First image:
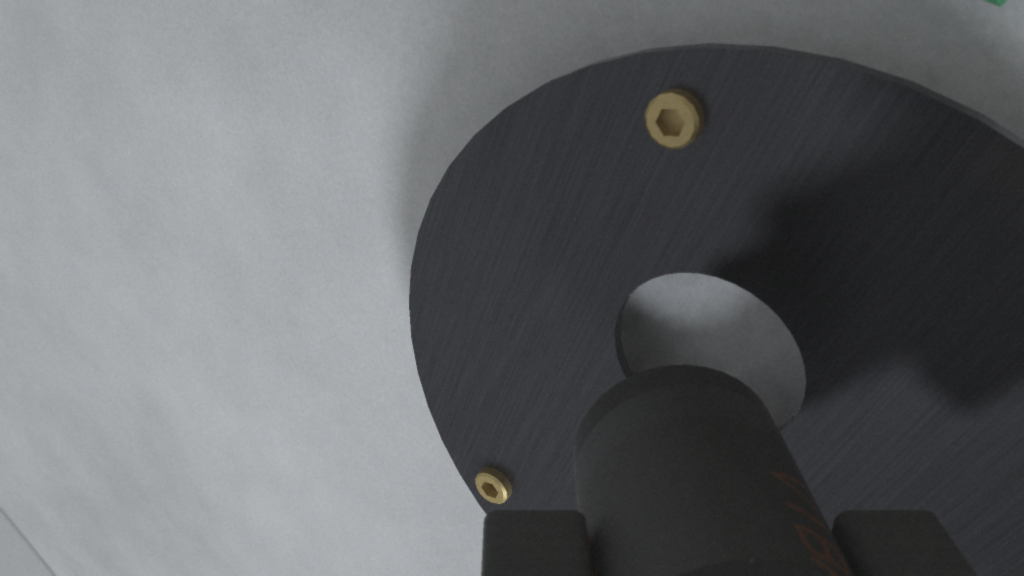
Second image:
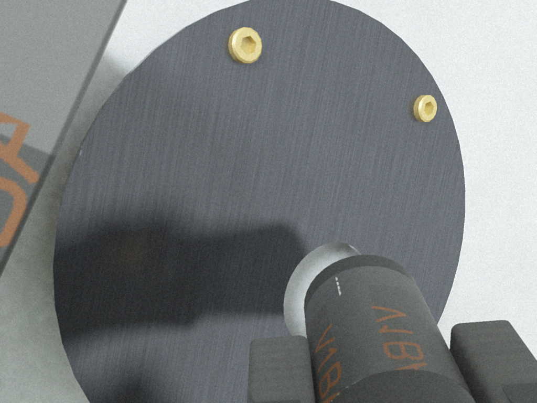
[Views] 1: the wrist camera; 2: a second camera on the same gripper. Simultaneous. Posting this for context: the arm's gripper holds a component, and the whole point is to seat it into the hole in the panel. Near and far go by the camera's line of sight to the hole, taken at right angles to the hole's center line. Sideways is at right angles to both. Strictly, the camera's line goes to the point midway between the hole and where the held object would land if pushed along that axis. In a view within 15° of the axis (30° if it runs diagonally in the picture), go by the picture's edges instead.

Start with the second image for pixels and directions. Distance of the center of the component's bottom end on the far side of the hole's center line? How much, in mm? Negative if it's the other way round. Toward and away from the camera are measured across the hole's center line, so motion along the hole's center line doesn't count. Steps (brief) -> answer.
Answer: The second image: leading end at [359, 299], hole at [329, 295]
The first image: leading end at [671, 444], hole at [704, 362]
Let g be the gap along the axis, d the offset away from the second image's camera, and s the offset downward in the second image
s ≈ -2.3 mm
In the second image it looks 6.1 mm out along the axis: 0.69 g + 0.72 d + 0.01 s = 6.1
In the first image it looks 2.6 mm across the axis (right is positive): -0.96 d + 0.29 s = 2.6
Solving: g = 12.4 mm, d = -3.4 mm
So: -3.4
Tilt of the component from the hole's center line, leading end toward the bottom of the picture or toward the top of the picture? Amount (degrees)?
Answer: up, 27°
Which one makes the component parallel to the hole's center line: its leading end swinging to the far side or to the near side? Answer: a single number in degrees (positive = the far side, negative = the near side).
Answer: -21
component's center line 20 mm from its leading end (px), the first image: [705, 557]
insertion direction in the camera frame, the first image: [0.54, -0.46, 0.71]
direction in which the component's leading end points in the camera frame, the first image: [0.00, -0.40, 0.92]
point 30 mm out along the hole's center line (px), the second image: [429, 347]
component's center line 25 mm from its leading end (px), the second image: [385, 387]
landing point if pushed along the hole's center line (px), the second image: [323, 282]
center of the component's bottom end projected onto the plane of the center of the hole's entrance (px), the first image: [710, 388]
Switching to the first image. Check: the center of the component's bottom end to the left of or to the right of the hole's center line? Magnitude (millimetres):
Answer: right, 2.5 mm
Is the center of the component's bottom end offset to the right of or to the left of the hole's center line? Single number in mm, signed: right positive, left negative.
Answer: 2.5
